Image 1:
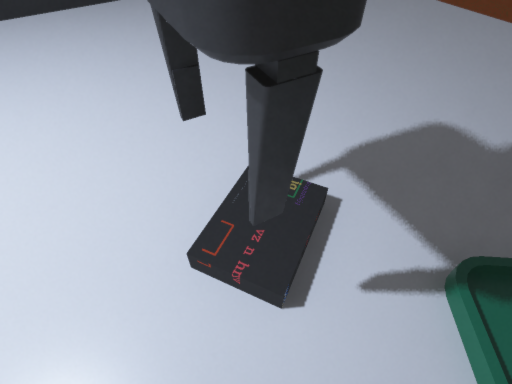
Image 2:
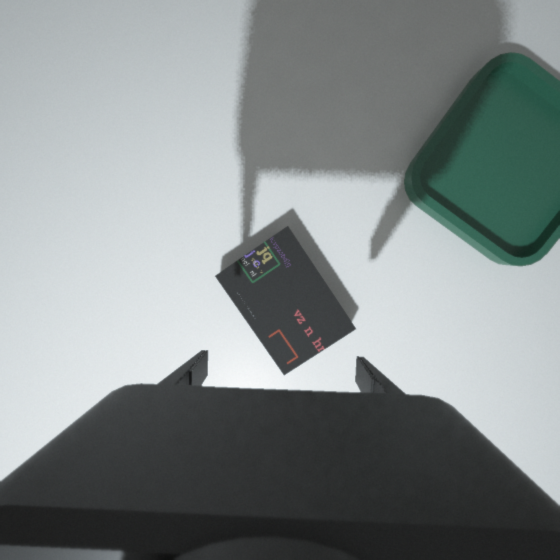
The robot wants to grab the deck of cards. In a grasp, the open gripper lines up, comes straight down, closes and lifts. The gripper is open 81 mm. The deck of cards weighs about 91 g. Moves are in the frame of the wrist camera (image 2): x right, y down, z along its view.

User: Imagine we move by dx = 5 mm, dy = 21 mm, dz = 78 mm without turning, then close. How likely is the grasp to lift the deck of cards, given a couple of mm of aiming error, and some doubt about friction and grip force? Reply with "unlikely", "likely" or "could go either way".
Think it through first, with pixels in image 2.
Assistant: Open fingertips: (237, 362) and (337, 366)
Their height above the table: 7 mm
Way in: clear.
The fingers overlap it by 12 mm from their tips.
They meet a corner or a slope.
That's too steep for friction to hold.
Answer: unlikely

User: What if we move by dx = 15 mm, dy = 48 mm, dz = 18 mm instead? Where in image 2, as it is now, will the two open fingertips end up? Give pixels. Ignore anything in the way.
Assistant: (239, 434) and (373, 440)

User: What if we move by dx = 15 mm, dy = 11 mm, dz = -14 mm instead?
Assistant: (231, 392) and (391, 399)

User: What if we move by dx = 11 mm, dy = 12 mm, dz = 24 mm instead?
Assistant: (234, 371) and (363, 376)

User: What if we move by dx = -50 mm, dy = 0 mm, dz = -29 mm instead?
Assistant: (84, 379) and (260, 386)

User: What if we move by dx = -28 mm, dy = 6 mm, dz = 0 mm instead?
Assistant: (157, 372) and (304, 378)

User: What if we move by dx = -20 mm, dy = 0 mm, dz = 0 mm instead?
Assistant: (171, 362) and (318, 368)

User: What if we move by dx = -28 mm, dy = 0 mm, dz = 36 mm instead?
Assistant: (179, 348) and (300, 353)

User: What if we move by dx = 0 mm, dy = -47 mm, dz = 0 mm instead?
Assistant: (208, 277) and (355, 282)
